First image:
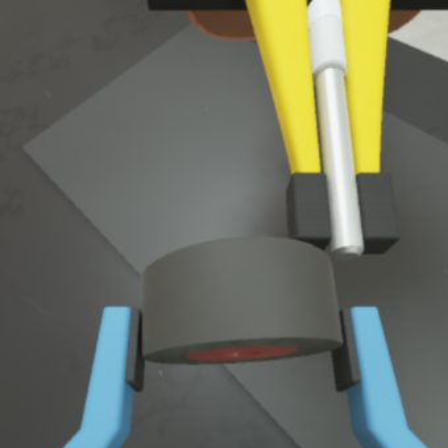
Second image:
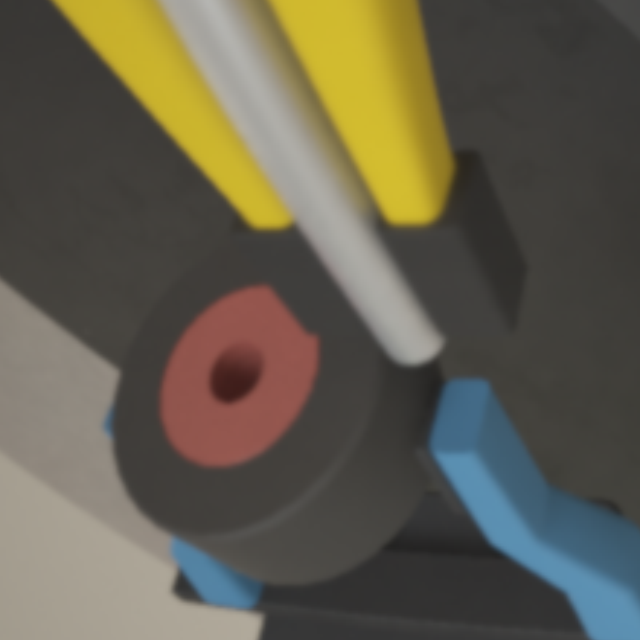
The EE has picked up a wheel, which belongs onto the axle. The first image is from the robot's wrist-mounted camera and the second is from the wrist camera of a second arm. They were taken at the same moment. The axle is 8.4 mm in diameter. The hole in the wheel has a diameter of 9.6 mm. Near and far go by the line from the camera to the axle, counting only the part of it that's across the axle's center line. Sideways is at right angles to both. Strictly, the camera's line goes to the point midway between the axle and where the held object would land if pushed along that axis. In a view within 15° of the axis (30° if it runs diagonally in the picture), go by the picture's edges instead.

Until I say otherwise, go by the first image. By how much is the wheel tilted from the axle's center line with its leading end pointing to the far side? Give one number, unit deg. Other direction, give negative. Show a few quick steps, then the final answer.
If it were straight, the wheel would be seen about 69° from end-on
It's seen about 71° from end-on
Its tail end leans 71 - 69 = 2° to the far side, so its leading end points to the near side
Answer: -2
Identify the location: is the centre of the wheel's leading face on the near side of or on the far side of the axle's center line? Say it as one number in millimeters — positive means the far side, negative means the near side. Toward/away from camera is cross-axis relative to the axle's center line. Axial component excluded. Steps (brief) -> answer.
The first image: leading end at (234,275), axle at (347,256)
The second image: leading end at (235,372), axle at (420,339)
Let g be the gap along the axis, d the offset away from the first image's camera, and s the offset to the right in the first image
s ≈ -29.4 mm
In the first image it looks 0.6 mm out along the axis: 0.92 g + 0.38 d + 0.06 s = 0.6
In the second image it looks -24.4 mm across the axis (right is positive): 0.82 d + 0.58 s = -24.4
Solving: g = 6.3 mm, d = -9.0 mm
Answer: -9.0
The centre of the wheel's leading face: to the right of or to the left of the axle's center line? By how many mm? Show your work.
Leading end at (234,275), axle at (347,256)
Gap along the axis ≈ 6.1 mm
Pushed straight on, it lands at (234,253)
Its miss has a component of 112.8 px left
Scale that way ≈ 3.84 px/mm
Offset = 112.8 / 3.84 = 29.4 mm
Answer: 29.4 mm left
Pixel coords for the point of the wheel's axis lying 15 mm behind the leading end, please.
(239,331)
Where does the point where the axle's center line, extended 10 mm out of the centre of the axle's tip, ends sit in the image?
(351,291)
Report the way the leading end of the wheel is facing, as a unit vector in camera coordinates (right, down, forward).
[-0.06, -0.97, 0.22]
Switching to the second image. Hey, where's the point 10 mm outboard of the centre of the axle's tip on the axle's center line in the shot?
(446,378)
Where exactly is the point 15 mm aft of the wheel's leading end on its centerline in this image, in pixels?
(289,417)
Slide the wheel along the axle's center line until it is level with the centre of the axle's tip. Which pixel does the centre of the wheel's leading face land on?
(214,349)
